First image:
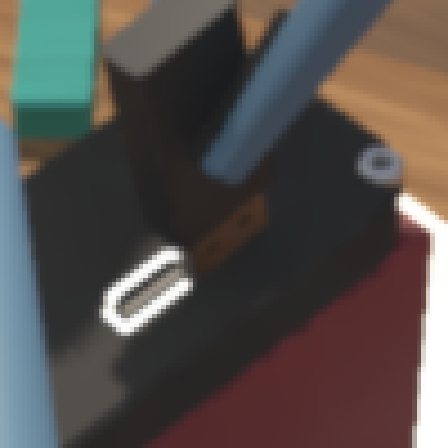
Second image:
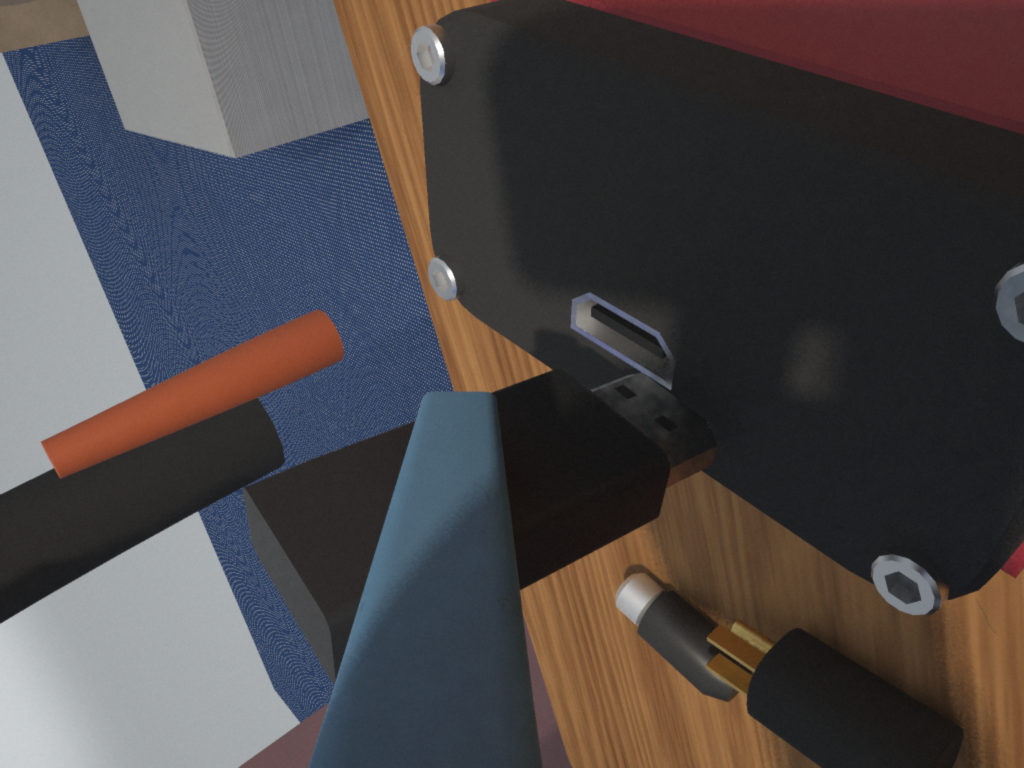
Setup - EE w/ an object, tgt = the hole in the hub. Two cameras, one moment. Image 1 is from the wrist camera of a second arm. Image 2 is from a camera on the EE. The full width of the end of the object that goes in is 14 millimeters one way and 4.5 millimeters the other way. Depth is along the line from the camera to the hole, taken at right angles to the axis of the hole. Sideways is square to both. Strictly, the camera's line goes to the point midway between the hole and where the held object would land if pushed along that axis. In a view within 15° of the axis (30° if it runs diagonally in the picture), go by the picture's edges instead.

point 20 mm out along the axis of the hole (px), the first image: (146, 191)
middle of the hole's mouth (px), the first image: (152, 287)

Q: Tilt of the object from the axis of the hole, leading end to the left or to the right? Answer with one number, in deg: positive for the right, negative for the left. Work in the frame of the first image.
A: 8

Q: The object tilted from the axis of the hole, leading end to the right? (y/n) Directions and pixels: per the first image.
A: yes

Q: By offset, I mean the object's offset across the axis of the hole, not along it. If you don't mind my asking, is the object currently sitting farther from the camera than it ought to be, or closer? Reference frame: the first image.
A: farther

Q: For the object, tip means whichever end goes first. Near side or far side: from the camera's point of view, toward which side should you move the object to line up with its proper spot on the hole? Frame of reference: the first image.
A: Near side
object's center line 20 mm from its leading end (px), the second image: (521, 477)
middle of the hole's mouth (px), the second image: (621, 334)
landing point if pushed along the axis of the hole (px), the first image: (222, 259)
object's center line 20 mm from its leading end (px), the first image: (198, 150)
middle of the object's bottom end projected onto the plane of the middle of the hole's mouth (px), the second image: (688, 399)
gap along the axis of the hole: 3.0 mm
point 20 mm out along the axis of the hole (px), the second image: (487, 410)
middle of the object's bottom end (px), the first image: (221, 245)

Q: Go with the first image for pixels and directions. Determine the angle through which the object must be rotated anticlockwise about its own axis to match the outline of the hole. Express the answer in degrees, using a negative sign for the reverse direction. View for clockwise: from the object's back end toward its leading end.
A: 0
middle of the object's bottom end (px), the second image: (670, 411)
